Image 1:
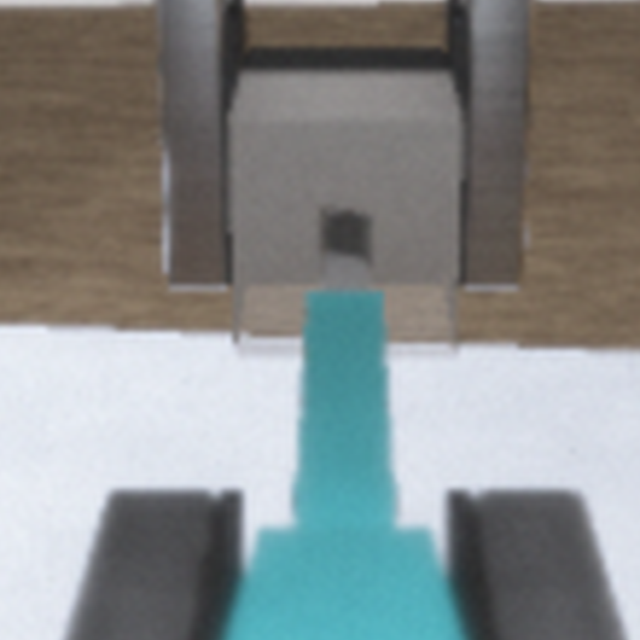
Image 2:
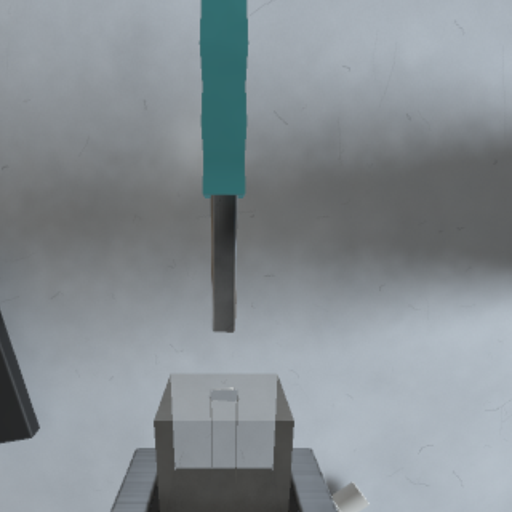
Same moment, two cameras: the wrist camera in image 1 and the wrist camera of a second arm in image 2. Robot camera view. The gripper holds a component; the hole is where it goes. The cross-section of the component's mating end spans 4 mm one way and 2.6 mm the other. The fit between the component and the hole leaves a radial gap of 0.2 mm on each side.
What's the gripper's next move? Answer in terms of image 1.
It's lined up and straight, so guide it straight in.

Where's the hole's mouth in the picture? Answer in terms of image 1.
(345, 242)

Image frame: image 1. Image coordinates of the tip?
(345, 283)

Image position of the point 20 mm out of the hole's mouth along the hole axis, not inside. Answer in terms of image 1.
(345, 359)

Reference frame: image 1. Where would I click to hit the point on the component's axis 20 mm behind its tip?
(344, 420)

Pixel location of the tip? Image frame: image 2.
(223, 328)

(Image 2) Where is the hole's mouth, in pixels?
(223, 394)

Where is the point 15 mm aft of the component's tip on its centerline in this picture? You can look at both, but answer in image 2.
(223, 178)

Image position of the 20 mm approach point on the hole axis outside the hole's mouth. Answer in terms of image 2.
(223, 208)

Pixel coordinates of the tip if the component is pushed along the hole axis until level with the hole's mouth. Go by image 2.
(223, 394)

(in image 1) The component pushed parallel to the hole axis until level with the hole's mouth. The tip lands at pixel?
(345, 242)
